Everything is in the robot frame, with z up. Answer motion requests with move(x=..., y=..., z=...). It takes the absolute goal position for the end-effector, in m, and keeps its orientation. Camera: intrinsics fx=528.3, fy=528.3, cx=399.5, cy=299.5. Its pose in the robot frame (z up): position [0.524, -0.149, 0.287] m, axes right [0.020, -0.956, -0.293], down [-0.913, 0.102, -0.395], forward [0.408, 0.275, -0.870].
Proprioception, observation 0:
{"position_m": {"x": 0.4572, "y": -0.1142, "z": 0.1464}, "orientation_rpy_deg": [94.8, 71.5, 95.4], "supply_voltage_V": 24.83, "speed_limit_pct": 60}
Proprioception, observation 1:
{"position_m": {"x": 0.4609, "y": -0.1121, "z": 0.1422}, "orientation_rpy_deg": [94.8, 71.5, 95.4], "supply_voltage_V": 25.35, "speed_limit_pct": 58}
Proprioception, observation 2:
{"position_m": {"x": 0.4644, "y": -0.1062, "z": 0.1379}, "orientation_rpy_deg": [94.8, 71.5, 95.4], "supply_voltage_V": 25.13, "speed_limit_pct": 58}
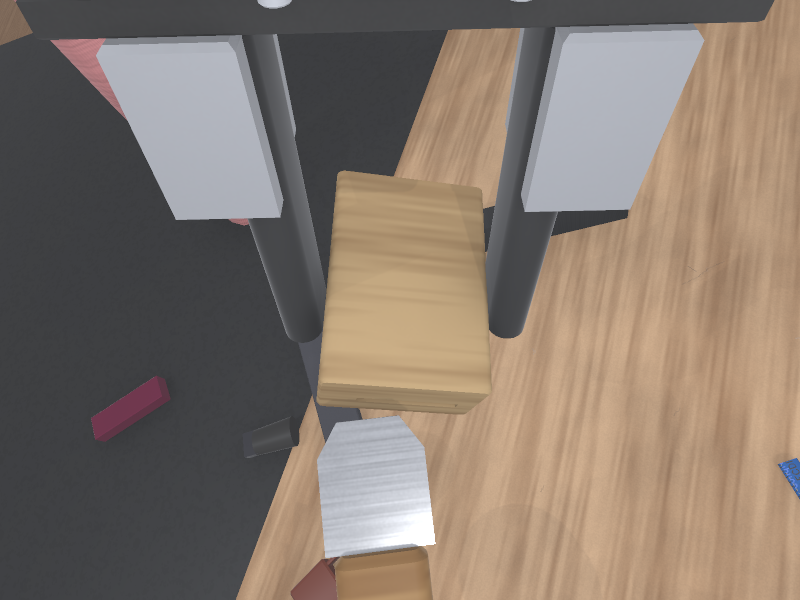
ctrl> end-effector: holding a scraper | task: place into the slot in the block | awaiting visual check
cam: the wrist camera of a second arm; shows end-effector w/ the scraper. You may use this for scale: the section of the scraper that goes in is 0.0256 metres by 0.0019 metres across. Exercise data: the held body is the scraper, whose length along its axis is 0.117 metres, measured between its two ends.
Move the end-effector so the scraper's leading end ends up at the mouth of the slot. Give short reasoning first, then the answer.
Now at {"x": 0.4644, "y": -0.1062, "z": 0.1379}
Move by {"x": 0.0068, "y": -0.0057, "z": -0.0139}
x: 0.4644 + 0.0068 = 0.4712
y: -0.1062 - 0.0057 = -0.1119
z: 0.1379 - 0.0139 = 0.1240
So: move(x=0.4712, y=-0.1119, z=0.1240)
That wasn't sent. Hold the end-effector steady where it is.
move(x=0.4644, y=-0.1062, z=0.1379)
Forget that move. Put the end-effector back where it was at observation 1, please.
move(x=0.4609, y=-0.1121, z=0.1422)
